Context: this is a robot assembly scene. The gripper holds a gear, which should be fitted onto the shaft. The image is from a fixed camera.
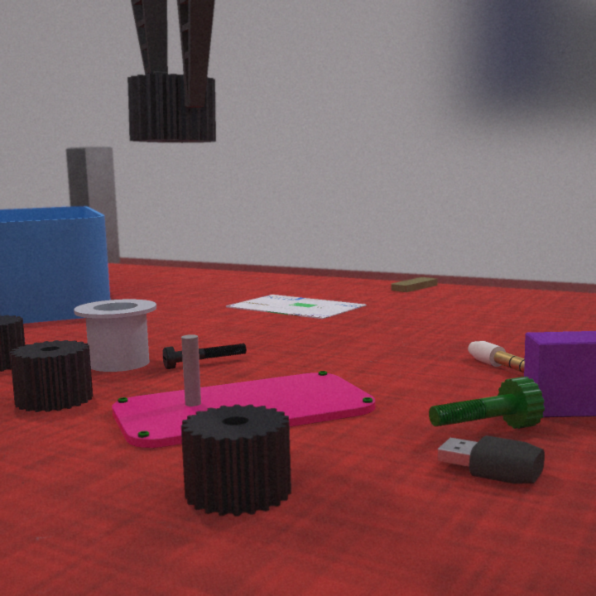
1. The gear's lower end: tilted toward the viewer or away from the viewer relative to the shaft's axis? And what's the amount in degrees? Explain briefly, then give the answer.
If it were straight, the gear would be seen about 92° from end-on
It's seen about 92° from end-on
Its back end leans 92 - 92 = 0°
Answer: 0 deg

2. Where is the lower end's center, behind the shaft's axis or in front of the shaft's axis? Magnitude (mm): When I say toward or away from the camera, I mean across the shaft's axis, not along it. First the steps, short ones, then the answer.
Lower end at (173, 141), shaft at (189, 336)
Gap along the axis ≈ 79.4 mm
Pushed straight on, it lands at (183, 337)
Its miss has a component of 0.4 px toward the viewer
Scale that way ≈ 0.53 px/mm
Offset = 0.4 / 0.53 = 0.8 mm
Answer: 0.8 mm in front

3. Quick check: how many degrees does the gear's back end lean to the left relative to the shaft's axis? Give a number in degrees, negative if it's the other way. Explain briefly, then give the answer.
Lower end at (173, 141)
20 mm back along its center line: (171, 89)
If it were straight, that would be at (170, 89)
The difference has a component of 1.6 px to the right
At about 2.59 px/mm, that's 1.6 / 2.59 = 0.6 mm
Its back end leans asin(0.6 / 20) = 2° that way, so its lower end points to the left
Answer: -2

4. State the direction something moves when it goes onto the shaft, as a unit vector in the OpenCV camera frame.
[0.03, 0.98, 0.18]

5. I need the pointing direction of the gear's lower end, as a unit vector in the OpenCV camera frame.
[0.00, 0.99, 0.16]
